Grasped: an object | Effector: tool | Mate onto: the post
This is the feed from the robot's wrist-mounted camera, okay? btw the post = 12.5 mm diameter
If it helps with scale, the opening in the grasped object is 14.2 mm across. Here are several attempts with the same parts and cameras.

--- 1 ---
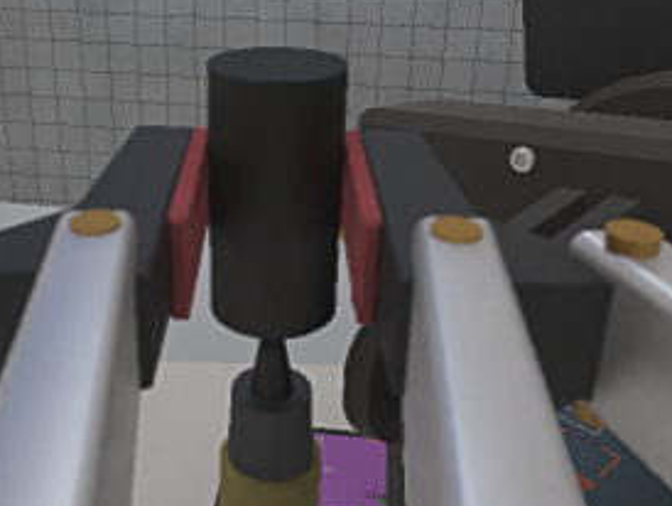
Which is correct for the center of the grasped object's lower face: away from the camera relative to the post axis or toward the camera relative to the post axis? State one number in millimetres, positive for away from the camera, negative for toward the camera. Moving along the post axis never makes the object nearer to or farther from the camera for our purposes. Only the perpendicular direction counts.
0.0
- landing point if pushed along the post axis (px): (272, 343)

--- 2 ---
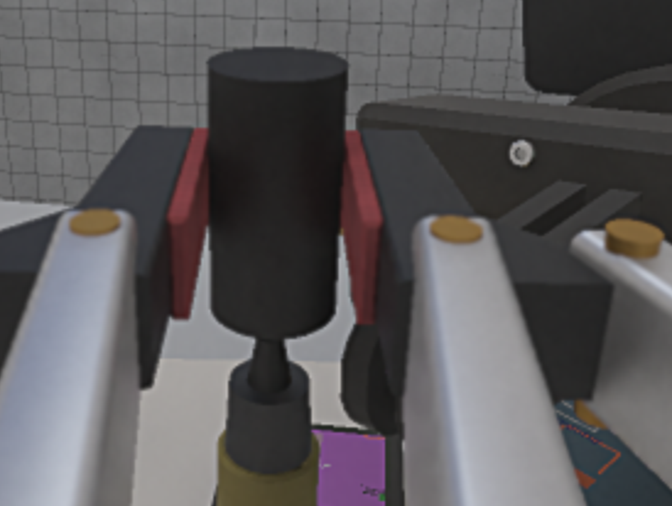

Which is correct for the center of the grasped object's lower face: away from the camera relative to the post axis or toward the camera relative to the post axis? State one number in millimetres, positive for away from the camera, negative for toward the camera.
0.0
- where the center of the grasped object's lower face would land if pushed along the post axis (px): (272, 335)

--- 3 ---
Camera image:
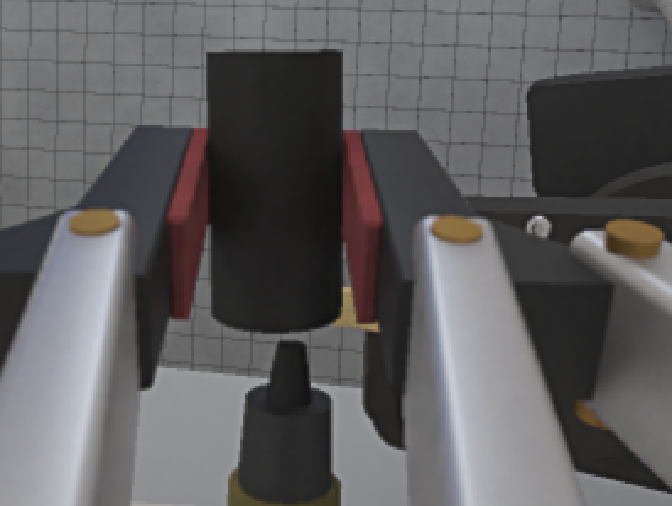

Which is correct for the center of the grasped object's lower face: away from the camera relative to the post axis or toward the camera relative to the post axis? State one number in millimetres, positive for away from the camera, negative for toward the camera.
0.6
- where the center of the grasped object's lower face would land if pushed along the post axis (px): (275, 342)

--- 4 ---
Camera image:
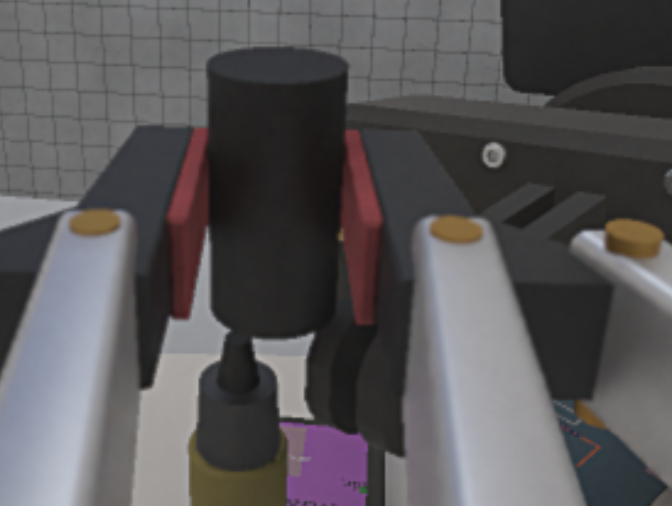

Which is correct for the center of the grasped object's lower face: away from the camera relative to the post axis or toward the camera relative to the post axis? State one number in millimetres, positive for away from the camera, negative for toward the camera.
-2.4
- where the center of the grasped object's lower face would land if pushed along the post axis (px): (272, 347)

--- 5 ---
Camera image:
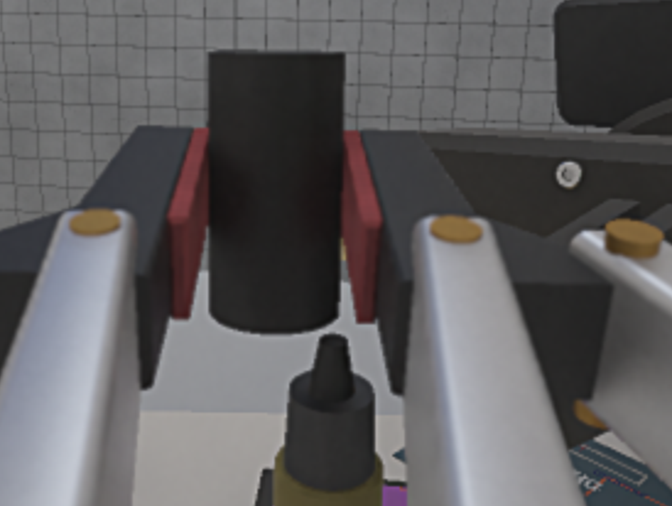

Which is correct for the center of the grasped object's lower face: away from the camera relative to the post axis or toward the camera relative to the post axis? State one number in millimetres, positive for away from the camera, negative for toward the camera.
0.3
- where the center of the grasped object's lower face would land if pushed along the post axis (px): (274, 336)
